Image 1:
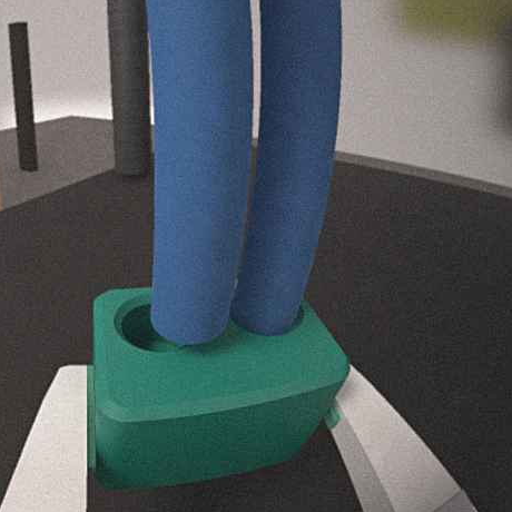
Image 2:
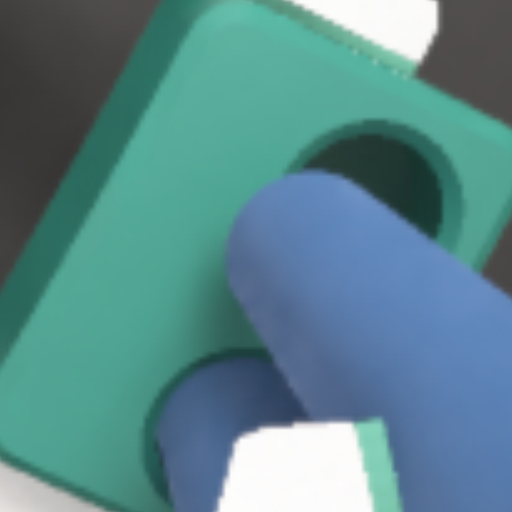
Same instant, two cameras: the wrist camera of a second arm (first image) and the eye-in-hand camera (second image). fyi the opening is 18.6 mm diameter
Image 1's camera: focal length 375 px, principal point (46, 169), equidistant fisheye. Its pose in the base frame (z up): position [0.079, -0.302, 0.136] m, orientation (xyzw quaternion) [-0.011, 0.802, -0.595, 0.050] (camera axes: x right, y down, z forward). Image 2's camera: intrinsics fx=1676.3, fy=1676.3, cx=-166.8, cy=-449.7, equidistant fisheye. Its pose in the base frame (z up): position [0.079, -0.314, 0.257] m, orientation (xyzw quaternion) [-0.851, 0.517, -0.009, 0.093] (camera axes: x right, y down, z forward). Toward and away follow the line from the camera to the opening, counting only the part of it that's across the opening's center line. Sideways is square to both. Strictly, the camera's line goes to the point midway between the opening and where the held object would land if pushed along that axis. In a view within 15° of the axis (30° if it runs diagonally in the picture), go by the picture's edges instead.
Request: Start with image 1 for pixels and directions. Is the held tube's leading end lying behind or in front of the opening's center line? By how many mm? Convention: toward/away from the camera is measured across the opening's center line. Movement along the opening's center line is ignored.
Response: In front, 3.9 mm

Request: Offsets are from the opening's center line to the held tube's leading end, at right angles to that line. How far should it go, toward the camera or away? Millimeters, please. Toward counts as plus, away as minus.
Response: -3.9 mm

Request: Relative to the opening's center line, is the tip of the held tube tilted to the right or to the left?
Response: Right

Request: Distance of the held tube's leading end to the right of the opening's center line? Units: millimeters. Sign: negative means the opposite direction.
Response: 7.1

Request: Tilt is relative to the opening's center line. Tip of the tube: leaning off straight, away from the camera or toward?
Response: Away

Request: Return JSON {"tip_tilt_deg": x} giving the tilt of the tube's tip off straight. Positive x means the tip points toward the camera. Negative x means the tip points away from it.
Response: {"tip_tilt_deg": -2}
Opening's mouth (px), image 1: (159, 320)
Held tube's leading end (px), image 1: (189, 316)
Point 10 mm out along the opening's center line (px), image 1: (162, 287)
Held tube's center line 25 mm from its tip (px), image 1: (199, 219)
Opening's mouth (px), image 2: (367, 217)
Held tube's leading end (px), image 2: (307, 252)
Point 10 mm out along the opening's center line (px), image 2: (387, 237)
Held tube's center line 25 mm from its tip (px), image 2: (353, 302)
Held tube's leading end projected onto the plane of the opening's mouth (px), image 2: (298, 241)
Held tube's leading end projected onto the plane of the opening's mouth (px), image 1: (186, 333)

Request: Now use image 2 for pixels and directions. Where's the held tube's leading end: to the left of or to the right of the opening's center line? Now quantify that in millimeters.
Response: Left, 7.8 mm

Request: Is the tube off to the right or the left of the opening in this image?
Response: The left
